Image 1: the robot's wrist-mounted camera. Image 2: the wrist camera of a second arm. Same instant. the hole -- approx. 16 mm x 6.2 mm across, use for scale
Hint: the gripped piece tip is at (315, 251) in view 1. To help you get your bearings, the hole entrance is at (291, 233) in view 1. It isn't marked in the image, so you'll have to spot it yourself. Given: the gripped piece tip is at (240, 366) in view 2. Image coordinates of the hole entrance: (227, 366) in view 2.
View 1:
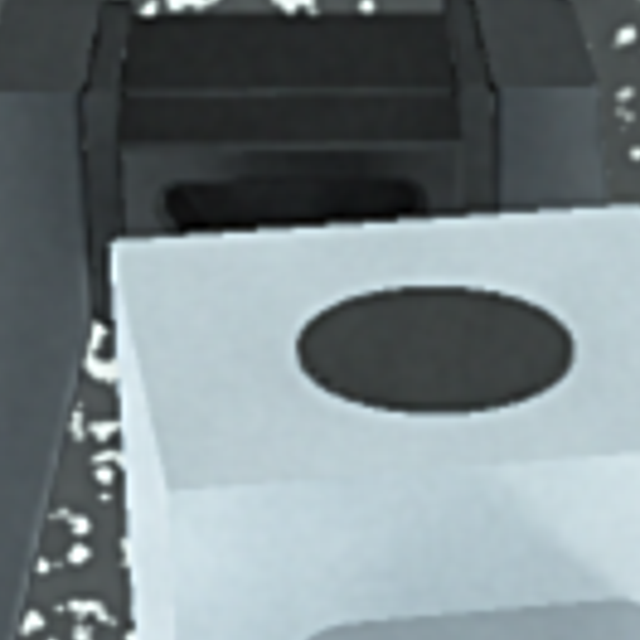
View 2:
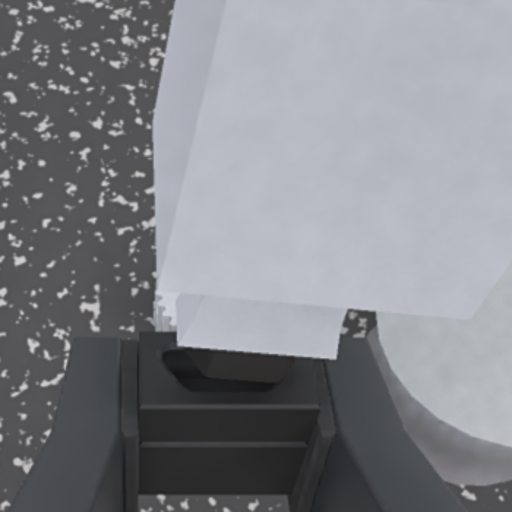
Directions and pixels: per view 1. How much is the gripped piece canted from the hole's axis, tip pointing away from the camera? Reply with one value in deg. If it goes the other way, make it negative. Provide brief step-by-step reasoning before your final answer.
Tip at (315, 251)
30 mm back along its center line: (397, 469)
If it were straight, that would be at (322, 487)
The difference has a component of 13.7 px towards the camera
At about 16.14 px/mm, that's 13.7 / 16.14 = 0.8 mm
Its tail end leans asin(0.8 / 30) = 2° that way, so its tip points away from the camera
Final answer: 2

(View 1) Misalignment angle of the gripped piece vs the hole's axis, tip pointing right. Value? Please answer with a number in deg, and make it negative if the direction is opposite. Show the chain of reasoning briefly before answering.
Tip at (315, 251)
30 mm back along its center line: (397, 469)
If it were straight, that would be at (322, 487)
The difference has a component of 75.1 px right
At about 18.36 px/mm, that's 75.1 / 18.36 = 4.1 mm
Its tail end leans asin(4.1 / 30) = 8° that way, so its tip points left
Final answer: -8

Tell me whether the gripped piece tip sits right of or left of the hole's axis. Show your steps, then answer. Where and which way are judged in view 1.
Tip at (315, 251), hole at (291, 233)
Gap along the axis ≈ 1.1 mm
Pushed straight in, it lands at (314, 243)
Its miss has a component of 23.1 px right
Scale that way ≈ 15.79 px/mm
Offset = 23.1 / 15.79 = 1.5 mm
Final answer: right

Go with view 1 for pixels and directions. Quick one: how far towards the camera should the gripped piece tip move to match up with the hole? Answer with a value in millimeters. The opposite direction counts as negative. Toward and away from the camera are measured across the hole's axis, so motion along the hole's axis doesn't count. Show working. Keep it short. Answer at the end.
View 1: tip at (315, 251), hole at (291, 233)
View 2: tip at (240, 366), hole at (227, 366)
Let g be the gap along the axis, d the offset away from view 1's camera, and s the offset to the right in view 1
s ≈ 1.5 mm
In view 1 it looks 1.1 mm out along the axis: 0.41 g + 0.91 d - 0.01 s = 1.1
In view 2 it looks 0.3 mm out along the axis: 0.59 g - 0.79 d + 0.16 s = 0.3
Solving: g = 1.1 mm, d = 0.7 mm
Final answer: 0.7
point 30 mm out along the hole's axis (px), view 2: (257, 177)
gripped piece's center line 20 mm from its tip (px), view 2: (287, 247)
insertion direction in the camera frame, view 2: [0.00, 0.57, 0.82]
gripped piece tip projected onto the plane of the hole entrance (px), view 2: (239, 371)
